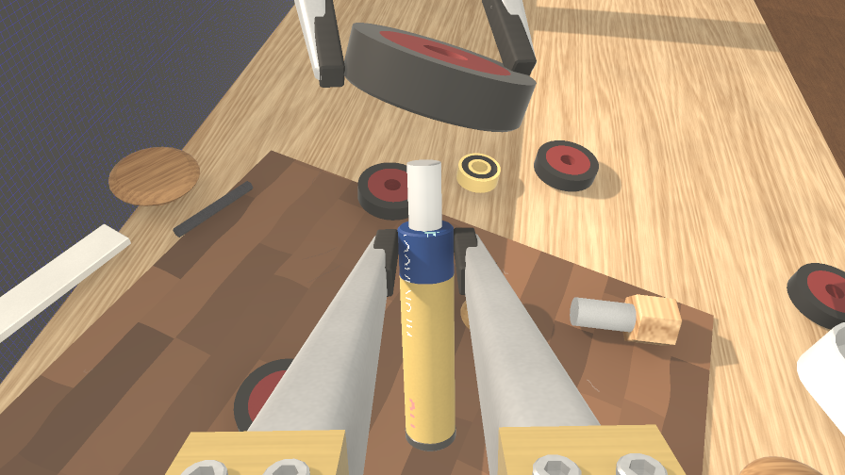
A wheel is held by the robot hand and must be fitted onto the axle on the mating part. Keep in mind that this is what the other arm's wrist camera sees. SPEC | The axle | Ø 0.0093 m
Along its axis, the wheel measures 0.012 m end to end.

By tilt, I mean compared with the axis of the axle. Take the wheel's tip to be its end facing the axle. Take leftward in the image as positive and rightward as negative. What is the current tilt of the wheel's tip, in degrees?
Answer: 18°

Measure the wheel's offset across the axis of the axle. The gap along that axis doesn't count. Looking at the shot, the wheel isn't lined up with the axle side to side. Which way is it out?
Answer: Right

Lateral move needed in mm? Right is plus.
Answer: -2.5 mm

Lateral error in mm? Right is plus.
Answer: 2.5 mm

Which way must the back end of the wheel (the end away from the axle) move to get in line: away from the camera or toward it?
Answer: Away from the camera
